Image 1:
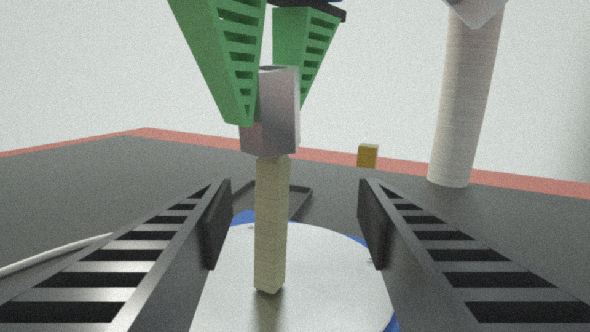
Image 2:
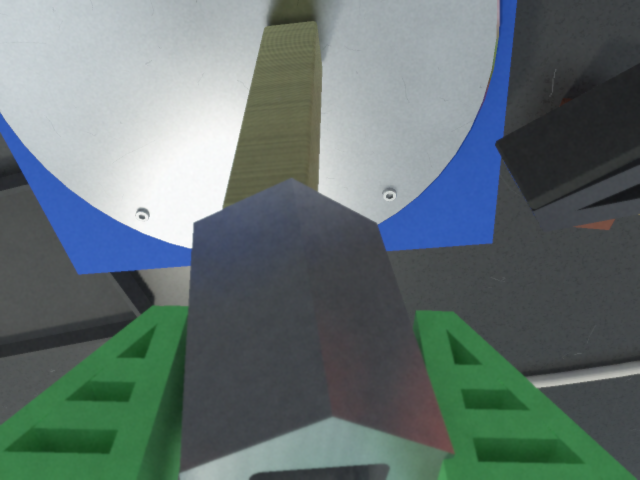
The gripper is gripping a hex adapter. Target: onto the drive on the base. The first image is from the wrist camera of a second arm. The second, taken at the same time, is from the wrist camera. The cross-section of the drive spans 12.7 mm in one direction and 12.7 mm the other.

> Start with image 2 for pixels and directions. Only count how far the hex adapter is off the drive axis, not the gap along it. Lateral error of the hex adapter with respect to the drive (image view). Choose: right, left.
Right
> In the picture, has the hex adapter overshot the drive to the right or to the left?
It has overshot to the right.
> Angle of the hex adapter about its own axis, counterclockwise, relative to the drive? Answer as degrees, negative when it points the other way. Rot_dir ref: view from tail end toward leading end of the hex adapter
-13
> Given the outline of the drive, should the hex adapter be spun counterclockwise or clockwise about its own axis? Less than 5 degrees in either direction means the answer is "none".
counterclockwise
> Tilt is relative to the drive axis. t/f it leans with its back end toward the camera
true
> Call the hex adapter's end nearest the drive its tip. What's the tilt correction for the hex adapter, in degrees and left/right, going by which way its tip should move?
8° right
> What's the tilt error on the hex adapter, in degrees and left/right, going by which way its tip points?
8° left
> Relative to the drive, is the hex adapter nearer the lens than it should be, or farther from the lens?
Nearer
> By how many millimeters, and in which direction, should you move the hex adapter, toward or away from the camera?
0.6 mm away from the camera
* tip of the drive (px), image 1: (273, 155)
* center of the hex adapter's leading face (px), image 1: (271, 147)
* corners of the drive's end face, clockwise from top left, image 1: (258, 156), (269, 151), (288, 154), (278, 159)
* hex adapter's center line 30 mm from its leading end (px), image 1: (268, 80)
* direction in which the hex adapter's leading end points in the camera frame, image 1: [0.02, 0.92, 0.40]
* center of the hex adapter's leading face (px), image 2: (283, 260)
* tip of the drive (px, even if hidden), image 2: (269, 241)
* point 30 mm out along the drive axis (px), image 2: (247, 420)
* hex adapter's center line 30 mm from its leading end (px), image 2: (308, 452)
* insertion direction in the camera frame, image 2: [0.02, -0.66, 0.75]
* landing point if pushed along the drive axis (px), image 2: (285, 240)
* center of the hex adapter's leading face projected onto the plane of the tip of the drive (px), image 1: (271, 156)
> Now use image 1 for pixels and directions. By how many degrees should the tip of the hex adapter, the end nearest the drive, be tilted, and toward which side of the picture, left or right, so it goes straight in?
4° to the left
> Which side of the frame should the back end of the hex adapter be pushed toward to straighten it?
Right
